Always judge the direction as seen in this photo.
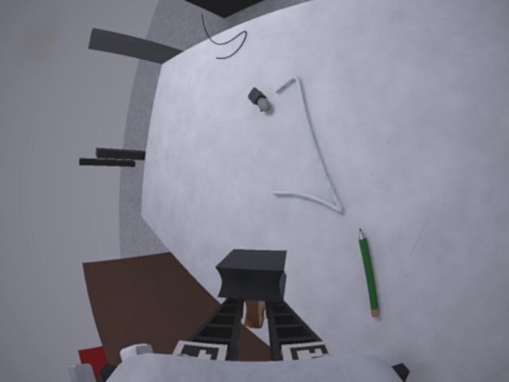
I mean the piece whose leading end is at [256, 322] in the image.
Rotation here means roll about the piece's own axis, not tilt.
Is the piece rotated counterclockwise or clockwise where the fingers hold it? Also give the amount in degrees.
Clockwise, 10°
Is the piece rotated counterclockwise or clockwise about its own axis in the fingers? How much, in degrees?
Clockwise, 10°
